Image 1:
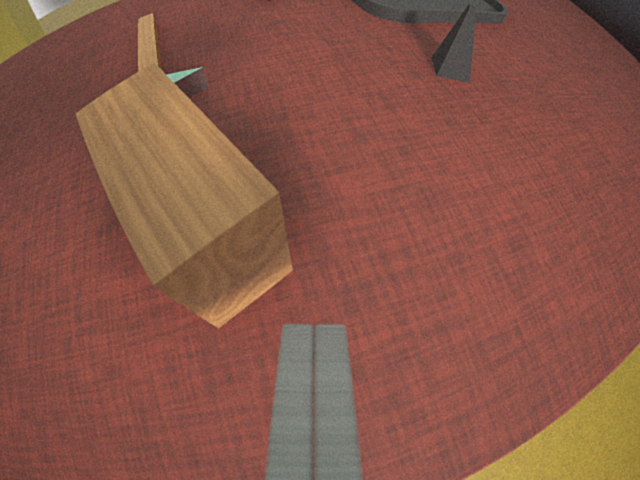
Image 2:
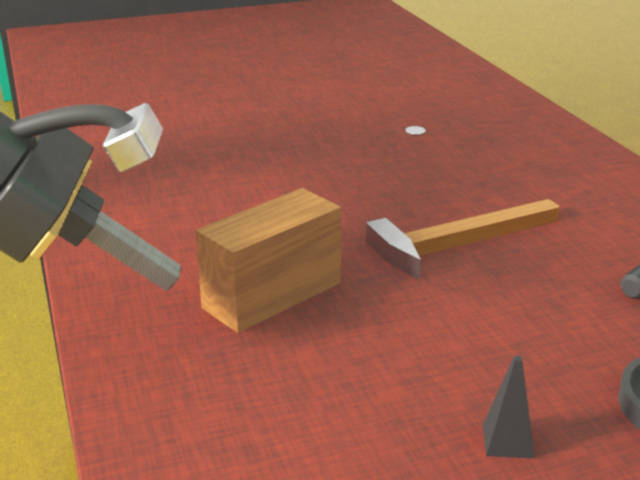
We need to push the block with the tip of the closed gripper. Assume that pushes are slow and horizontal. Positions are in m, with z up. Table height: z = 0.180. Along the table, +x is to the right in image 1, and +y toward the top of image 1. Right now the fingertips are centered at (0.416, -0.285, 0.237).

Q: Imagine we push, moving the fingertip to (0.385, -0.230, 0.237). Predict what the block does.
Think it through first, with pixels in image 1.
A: The push goes from (314, 339) to (231, 189).
In image 1, it goes mostly up.
The center of mass is at (177, 190). Projected to the push's height, it's at (162, 164).
The push's line passes right of the center of mass.
Pushing up, right of the center of mass, turns it counterclockwise.
Answer: It slides, and turns counterclockwise by about 10° (seen from above).
